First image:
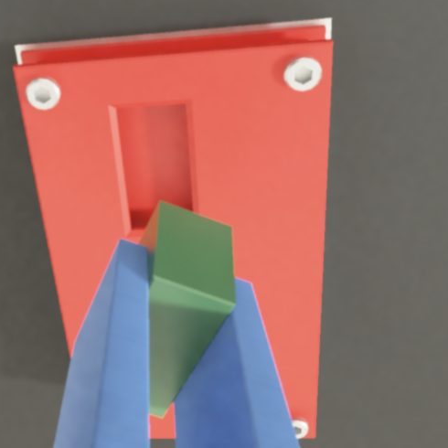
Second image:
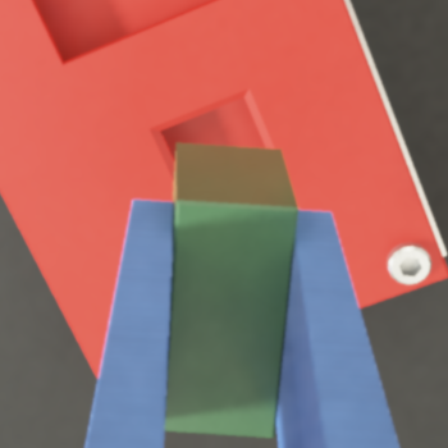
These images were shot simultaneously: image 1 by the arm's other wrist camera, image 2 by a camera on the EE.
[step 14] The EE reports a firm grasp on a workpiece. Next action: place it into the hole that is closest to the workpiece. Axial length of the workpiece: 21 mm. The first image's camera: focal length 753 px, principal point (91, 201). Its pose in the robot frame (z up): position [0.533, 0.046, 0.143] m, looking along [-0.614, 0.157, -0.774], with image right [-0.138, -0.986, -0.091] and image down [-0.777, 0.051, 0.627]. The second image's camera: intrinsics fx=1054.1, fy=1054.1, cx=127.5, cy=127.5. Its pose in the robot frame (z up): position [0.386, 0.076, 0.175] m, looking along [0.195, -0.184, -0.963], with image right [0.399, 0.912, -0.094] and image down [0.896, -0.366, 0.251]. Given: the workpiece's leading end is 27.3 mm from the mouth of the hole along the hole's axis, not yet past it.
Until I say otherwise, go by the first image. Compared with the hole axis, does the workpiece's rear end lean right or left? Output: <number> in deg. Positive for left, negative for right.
+1
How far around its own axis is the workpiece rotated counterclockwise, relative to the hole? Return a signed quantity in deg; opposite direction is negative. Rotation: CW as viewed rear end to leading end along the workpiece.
-27
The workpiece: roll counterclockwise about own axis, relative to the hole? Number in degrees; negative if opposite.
-27
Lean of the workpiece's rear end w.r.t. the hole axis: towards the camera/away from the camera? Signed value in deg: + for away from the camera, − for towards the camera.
+2
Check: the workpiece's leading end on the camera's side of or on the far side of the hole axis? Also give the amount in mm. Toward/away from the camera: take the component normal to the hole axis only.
Far side, 5.3 mm
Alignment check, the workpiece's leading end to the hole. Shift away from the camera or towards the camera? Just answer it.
Towards
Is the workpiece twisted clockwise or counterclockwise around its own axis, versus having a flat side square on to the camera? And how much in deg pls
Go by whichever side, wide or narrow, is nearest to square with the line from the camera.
Clockwise, 19°
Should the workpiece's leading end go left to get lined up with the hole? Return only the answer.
Yes
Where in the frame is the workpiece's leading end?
(163, 271)
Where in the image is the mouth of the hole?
(156, 172)
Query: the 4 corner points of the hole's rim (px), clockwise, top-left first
(115, 110), (185, 105), (194, 229), (130, 232)
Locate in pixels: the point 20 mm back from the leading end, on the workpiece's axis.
(158, 349)
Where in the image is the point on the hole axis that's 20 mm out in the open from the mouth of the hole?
(153, 225)
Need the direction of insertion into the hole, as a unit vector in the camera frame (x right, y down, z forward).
[0.10, -0.55, 0.83]
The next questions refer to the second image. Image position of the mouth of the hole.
(238, 199)
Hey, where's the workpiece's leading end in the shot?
(220, 250)
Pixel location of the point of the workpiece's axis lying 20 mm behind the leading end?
(227, 320)
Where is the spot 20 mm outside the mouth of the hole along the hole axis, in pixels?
(245, 255)
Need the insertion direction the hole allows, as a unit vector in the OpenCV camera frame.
[0.05, -0.34, 0.94]
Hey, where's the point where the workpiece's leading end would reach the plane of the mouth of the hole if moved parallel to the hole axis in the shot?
(215, 173)
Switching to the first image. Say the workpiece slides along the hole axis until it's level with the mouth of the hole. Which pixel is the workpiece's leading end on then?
(166, 193)
